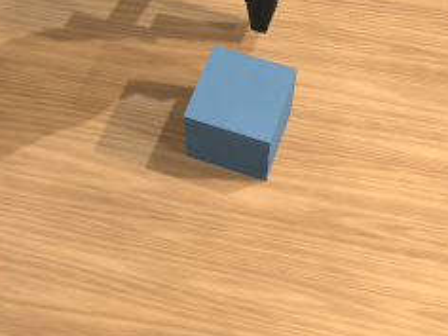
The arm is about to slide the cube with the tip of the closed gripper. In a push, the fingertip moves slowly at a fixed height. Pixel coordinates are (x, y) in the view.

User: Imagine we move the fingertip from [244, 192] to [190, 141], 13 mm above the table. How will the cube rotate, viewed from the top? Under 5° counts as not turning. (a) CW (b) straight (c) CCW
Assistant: a
